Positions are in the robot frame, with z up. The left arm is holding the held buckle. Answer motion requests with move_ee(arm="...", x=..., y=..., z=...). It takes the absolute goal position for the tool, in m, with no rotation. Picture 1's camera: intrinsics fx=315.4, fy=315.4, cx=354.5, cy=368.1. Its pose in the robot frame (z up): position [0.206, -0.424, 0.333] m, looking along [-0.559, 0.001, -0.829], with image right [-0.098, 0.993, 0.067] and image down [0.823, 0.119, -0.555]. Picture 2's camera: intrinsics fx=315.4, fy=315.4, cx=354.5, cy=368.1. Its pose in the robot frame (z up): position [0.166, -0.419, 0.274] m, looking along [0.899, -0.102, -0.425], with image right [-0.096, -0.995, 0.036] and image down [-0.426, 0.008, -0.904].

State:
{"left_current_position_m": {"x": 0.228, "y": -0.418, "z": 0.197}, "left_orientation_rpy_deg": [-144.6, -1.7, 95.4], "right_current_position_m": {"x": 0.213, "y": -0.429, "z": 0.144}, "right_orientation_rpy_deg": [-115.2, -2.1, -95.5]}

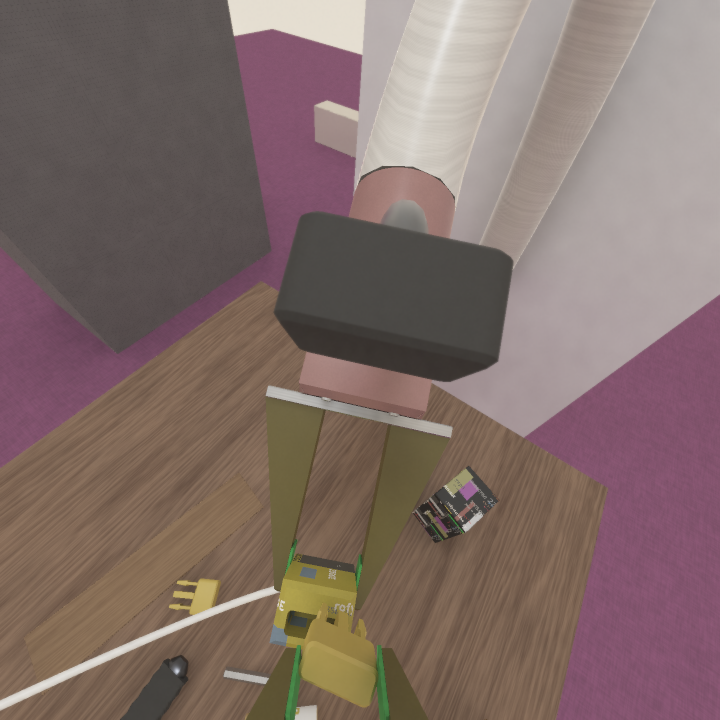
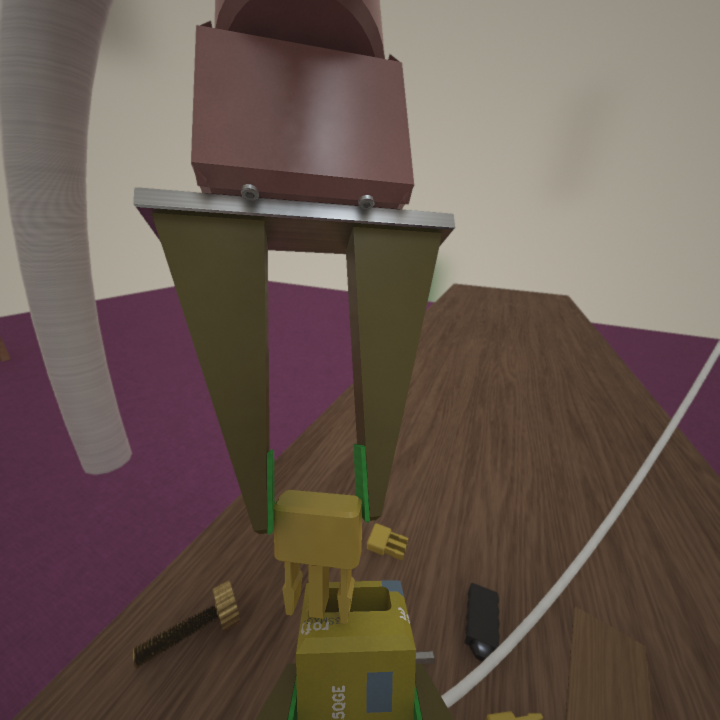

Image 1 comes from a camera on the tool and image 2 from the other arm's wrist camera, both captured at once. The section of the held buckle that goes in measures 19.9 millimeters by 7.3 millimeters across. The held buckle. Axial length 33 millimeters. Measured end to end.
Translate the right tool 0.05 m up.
move_ee(arm="right", x=0.213, y=-0.429, z=0.194)

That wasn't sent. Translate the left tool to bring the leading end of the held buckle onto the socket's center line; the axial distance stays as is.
move_ee(arm="left", x=0.232, y=-0.429, z=0.196)

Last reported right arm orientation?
[-115.2, -2.1, -95.5]
